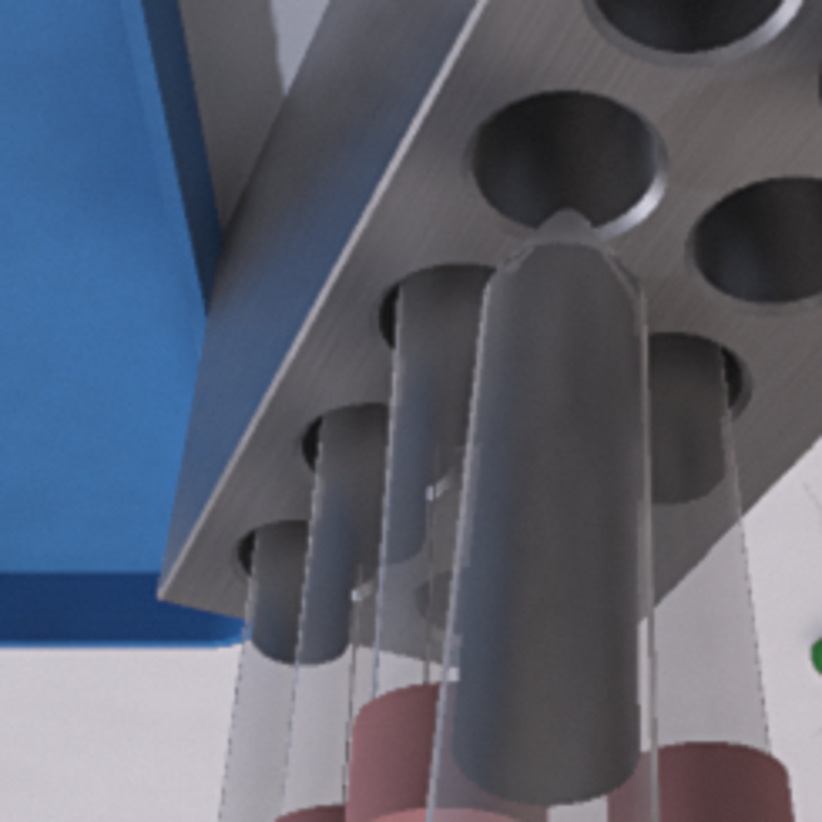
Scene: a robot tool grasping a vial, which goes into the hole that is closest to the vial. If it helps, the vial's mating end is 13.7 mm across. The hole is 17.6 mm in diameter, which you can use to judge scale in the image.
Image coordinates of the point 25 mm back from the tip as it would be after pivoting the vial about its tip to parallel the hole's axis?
[575, 443]
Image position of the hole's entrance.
[565, 171]
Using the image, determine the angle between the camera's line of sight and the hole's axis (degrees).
41
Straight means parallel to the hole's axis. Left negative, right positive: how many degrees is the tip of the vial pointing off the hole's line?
3°
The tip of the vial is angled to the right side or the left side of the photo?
It is angled to the right side.
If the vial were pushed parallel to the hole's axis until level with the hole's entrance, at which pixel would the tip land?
[565, 164]
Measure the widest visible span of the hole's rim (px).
187
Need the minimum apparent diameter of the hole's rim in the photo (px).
141
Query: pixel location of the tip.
[567, 225]
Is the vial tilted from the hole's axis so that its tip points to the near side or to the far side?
Far side
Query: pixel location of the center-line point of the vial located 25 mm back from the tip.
[560, 409]
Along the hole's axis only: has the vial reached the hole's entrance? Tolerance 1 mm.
No
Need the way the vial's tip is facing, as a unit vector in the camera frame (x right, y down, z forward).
[0.04, -0.63, 0.77]
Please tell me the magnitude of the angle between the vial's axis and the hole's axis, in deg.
9
